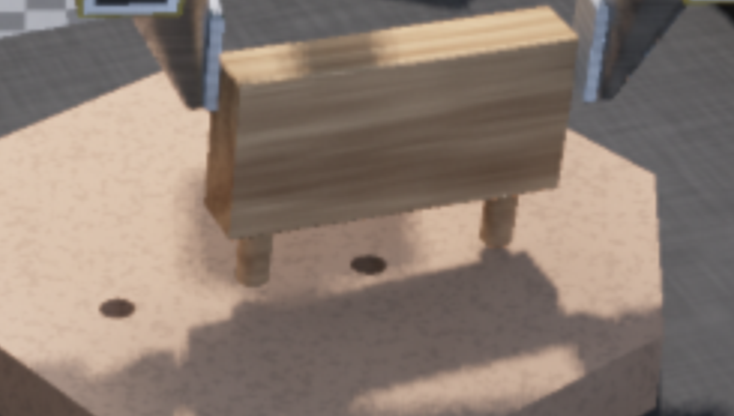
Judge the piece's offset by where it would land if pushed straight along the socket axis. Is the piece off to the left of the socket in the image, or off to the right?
It's off to the right.

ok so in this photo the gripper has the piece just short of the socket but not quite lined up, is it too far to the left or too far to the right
too far to the right

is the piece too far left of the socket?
no

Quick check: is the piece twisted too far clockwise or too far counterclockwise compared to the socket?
counterclockwise

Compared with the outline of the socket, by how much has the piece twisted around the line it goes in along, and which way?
Anticlockwise, 3°.

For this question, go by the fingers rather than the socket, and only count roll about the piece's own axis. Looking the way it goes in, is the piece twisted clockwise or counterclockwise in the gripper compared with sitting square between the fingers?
It's twisted counterclockwise in the gripper.

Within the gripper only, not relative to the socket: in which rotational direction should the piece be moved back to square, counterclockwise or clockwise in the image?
Clockwise

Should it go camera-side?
Yes.

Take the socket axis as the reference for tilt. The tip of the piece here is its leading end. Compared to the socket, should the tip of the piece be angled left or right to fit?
Right.

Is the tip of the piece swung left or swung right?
It's swung left.

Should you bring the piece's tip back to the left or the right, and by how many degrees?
The right, 3°
